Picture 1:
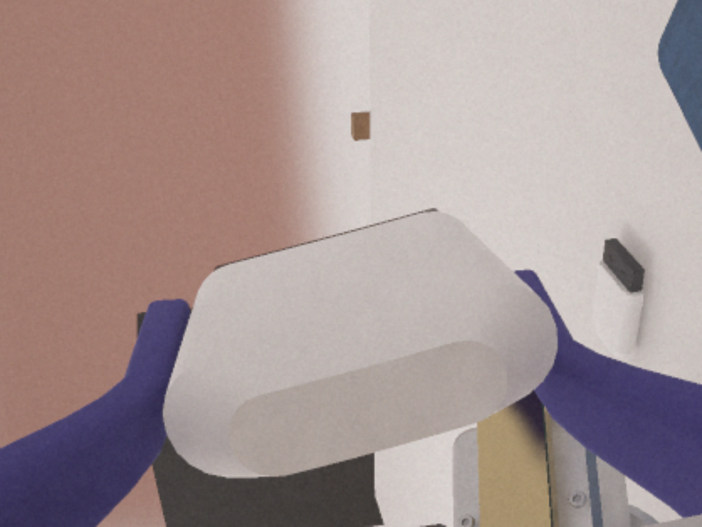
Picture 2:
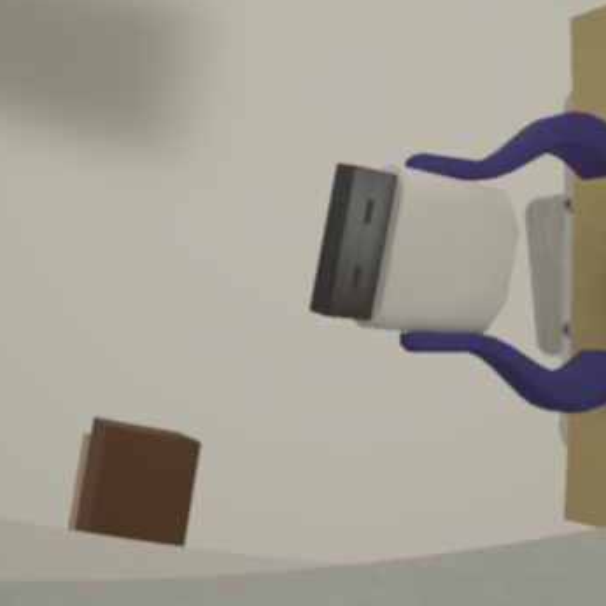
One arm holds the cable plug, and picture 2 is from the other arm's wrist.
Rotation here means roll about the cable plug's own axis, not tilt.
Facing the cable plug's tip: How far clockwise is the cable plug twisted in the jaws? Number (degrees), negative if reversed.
10
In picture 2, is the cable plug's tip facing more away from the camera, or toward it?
Toward
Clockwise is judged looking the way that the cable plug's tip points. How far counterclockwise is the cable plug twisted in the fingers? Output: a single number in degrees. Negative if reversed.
10
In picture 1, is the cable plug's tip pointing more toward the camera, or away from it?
Away
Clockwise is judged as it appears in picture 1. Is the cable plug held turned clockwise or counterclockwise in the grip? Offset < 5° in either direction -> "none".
Counterclockwise
